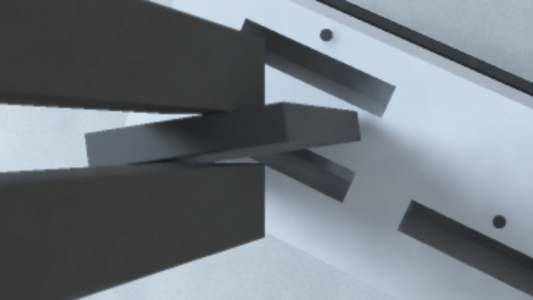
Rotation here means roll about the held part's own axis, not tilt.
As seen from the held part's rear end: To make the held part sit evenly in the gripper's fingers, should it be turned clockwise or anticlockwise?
Clockwise
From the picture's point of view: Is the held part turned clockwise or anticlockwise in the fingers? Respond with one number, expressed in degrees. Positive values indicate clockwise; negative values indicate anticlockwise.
-8
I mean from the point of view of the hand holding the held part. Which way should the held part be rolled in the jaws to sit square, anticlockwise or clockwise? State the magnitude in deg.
Clockwise, 8°
